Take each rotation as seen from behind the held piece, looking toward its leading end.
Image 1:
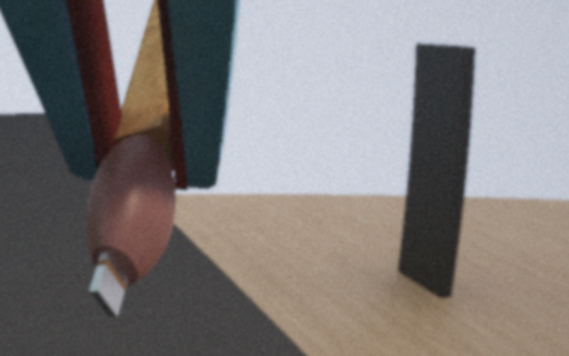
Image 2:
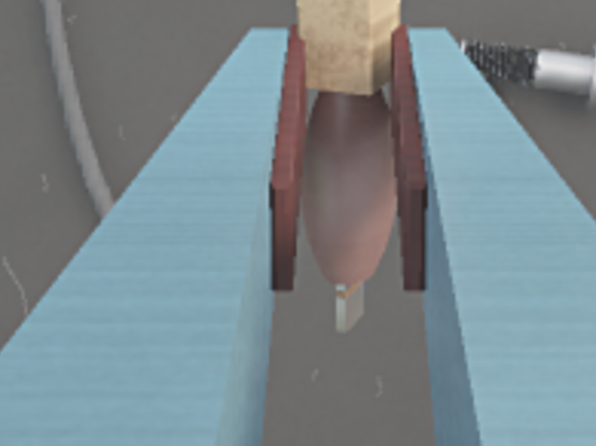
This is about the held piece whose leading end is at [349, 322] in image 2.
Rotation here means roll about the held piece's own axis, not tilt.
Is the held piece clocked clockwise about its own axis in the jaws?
Yes
